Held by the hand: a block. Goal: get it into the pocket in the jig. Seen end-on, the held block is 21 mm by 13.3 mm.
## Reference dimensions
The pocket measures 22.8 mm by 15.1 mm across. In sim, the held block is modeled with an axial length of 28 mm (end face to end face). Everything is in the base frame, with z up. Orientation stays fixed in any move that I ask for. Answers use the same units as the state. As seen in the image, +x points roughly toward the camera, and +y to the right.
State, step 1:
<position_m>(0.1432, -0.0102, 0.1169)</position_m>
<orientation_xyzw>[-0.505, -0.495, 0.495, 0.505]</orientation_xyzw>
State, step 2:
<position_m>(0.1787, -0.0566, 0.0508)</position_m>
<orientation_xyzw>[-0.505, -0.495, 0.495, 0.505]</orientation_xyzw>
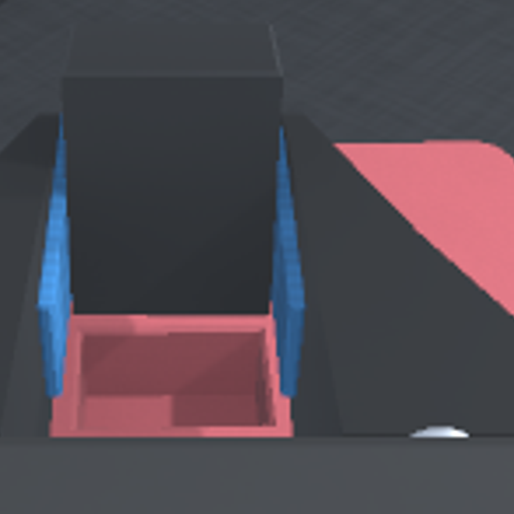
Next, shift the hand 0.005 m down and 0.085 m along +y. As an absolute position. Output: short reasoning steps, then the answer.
Now at (0.1787, -0.0566, 0.0508)
Move by (0.0000, 0.0850, -0.0050)
x: 0.1787 + 0.0000 = 0.1787
y: -0.0566 + 0.0850 = 0.0284
z: 0.0508 - 0.0050 = 0.0458
Answer: (0.1787, 0.0284, 0.0458)

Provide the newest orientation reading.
[-0.505, -0.495, 0.495, 0.505]

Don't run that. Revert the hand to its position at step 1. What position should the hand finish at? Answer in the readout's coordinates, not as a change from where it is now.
(0.1432, -0.0102, 0.1169)
